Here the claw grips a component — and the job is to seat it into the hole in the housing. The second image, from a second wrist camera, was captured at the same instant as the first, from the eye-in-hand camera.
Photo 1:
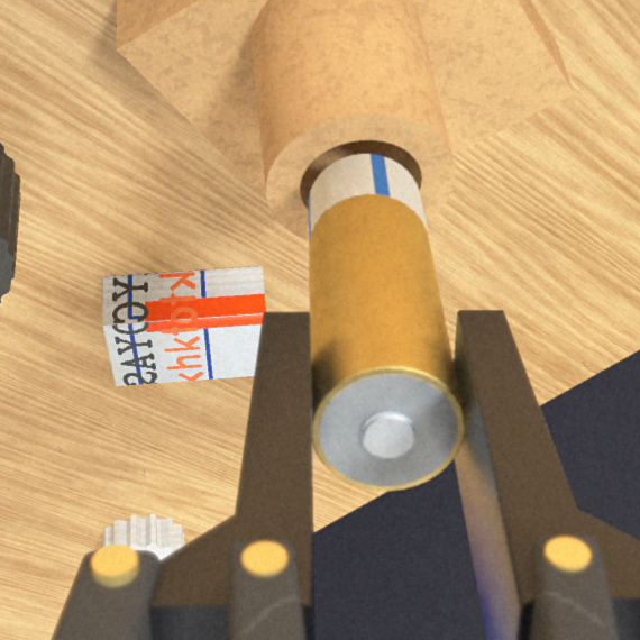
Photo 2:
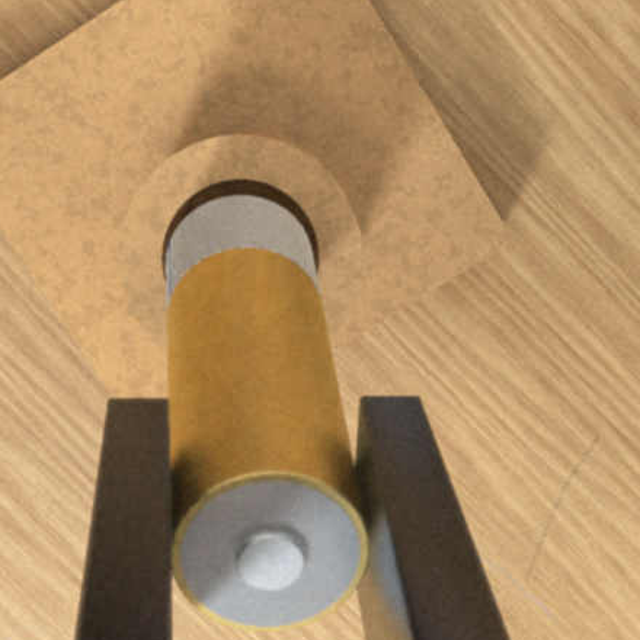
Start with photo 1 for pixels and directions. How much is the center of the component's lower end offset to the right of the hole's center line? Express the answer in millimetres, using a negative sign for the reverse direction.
0.0
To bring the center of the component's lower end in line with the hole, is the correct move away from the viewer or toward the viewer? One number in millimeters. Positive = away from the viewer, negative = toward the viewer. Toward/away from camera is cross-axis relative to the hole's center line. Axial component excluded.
0.0
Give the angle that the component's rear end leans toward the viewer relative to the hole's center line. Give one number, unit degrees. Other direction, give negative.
21
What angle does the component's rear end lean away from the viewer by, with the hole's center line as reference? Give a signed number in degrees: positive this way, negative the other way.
-21
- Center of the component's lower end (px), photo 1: (364, 205)
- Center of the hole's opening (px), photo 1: (361, 185)
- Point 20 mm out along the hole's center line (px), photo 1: (374, 265)
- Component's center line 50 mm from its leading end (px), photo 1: (379, 351)
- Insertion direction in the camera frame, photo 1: [-0.11, -0.78, 0.61]
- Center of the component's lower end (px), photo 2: (239, 261)
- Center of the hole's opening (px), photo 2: (240, 258)
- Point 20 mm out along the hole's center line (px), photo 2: (235, 272)
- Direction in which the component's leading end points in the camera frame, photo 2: [-0.04, -0.52, 0.85]
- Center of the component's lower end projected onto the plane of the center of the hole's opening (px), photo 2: (240, 258)
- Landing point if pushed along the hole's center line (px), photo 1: (361, 185)
